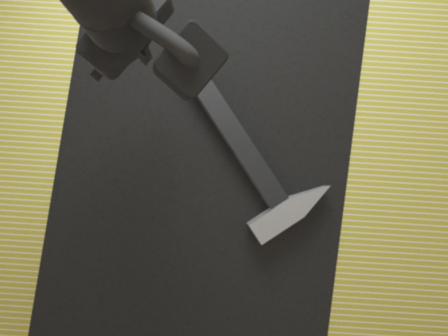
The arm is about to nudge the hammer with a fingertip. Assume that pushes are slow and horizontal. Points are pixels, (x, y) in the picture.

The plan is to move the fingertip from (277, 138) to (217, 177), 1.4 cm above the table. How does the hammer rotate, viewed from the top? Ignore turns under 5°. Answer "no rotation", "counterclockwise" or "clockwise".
counterclockwise
